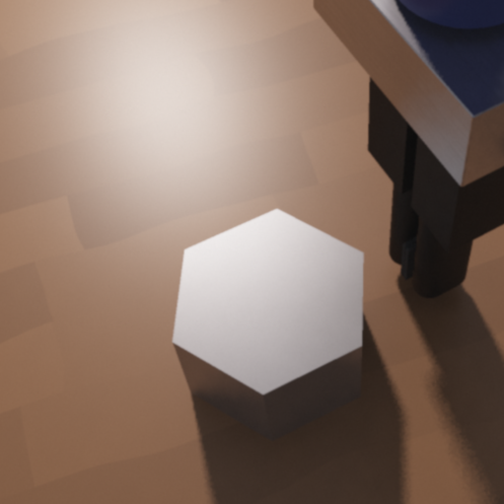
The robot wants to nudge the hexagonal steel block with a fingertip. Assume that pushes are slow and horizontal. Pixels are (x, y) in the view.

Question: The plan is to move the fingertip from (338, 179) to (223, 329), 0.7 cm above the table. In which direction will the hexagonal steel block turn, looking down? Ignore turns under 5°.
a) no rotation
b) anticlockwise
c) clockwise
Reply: b
